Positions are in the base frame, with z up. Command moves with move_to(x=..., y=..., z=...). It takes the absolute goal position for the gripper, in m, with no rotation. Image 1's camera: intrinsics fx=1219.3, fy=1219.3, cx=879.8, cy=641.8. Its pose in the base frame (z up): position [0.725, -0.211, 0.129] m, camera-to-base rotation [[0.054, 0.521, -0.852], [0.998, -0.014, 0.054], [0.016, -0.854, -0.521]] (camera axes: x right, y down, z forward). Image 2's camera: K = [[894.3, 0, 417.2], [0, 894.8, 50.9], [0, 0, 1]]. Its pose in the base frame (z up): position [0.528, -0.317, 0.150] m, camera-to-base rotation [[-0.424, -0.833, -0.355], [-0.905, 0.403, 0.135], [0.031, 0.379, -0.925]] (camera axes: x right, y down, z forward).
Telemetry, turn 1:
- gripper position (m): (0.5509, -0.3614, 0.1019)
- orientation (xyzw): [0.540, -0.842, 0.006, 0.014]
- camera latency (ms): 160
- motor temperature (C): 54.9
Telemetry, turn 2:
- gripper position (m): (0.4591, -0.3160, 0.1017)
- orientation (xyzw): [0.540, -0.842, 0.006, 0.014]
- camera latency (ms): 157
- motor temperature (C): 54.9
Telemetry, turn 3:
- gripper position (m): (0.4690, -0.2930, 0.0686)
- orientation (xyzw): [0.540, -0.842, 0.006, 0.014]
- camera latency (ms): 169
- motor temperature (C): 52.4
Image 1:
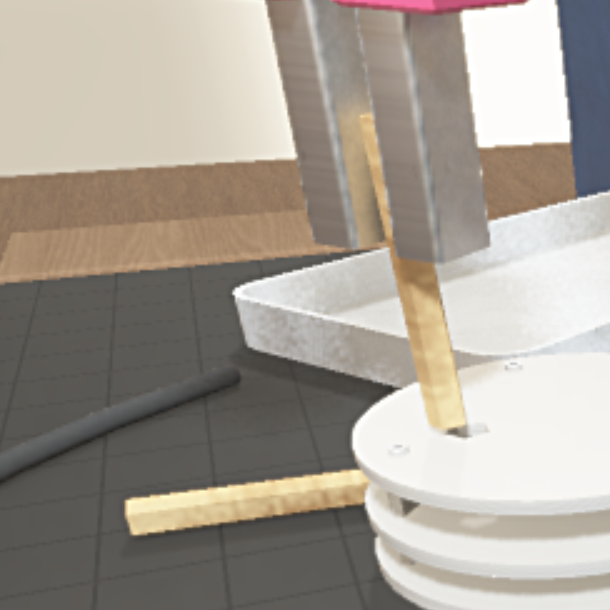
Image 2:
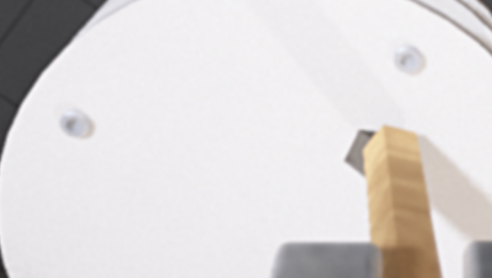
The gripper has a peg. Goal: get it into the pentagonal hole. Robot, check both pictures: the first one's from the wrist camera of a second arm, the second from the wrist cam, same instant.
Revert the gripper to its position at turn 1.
move_to(x=0.5509, y=-0.3614, z=0.1019)
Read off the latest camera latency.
169 ms
